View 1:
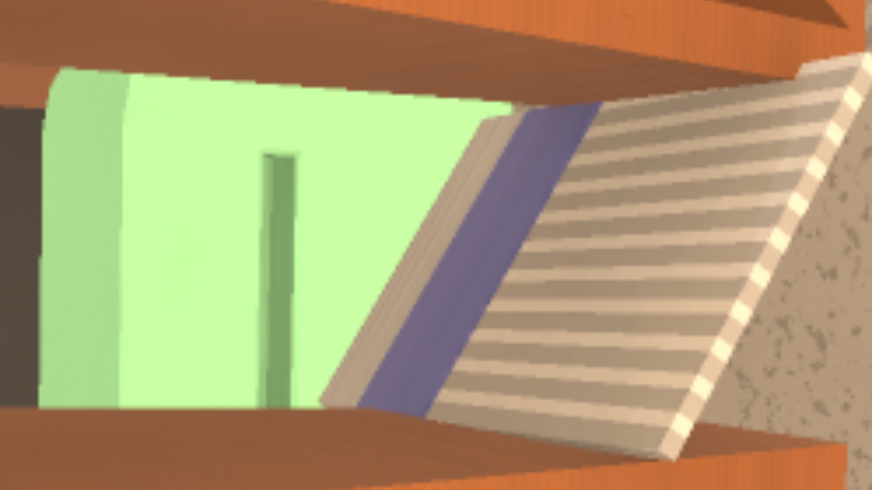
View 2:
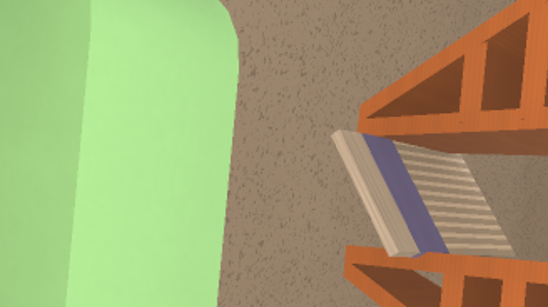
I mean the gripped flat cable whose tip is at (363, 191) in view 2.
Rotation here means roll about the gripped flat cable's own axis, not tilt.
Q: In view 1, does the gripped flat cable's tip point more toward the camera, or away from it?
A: away

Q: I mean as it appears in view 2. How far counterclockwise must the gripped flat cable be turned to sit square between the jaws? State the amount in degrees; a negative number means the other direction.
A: -31

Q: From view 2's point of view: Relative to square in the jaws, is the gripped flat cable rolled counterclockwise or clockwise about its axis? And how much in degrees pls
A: counterclockwise, 31°
